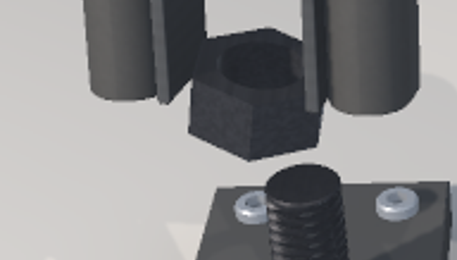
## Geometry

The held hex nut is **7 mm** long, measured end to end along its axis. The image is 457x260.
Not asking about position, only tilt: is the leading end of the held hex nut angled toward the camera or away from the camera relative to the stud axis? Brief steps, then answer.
If it were straight, the held hex nut would be seen about 59° from end-on
It's seen about 56° from end-on
Its upper end leans 59 - 56 = 3° toward the camera, so its leading end points away from the camera
Answer: Away
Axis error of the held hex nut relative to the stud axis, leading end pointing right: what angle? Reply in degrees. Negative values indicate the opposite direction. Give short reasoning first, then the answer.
Leading end at [257, 122]
10 mm back along its center line: [264, 37]
If it were straight, that would be at [247, 35]
The difference has a component of 16.7 px right
At about 10.27 px/mm, that's 16.7 / 10.27 = 1.6 mm
Its upper end leans asin(1.6 / 10) = 9° that way, so its leading end points left
Answer: -9
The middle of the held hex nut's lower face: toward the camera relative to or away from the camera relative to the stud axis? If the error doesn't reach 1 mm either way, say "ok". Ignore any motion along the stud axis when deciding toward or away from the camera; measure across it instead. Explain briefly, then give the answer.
Leading end at [257, 122], stud at [302, 183]
Gap along the axis ≈ 5.5 mm
Pushed straight on, it lands at [262, 167]
Its miss has a component of 20.6 px away from the camera
Scale that way ≈ 5.35 px/mm
Offset = 20.6 / 5.35 = 3.9 mm
Answer: Away
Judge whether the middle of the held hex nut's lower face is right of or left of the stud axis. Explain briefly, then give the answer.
Leading end at [257, 122], stud at [302, 183]
Gap along the axis ≈ 5.5 mm
Pushed straight on, it lands at [262, 167]
Its miss has a component of 37.9 px left
Scale that way ≈ 9.99 px/mm
Offset = 37.9 / 9.99 = 3.8 mm
Answer: Left
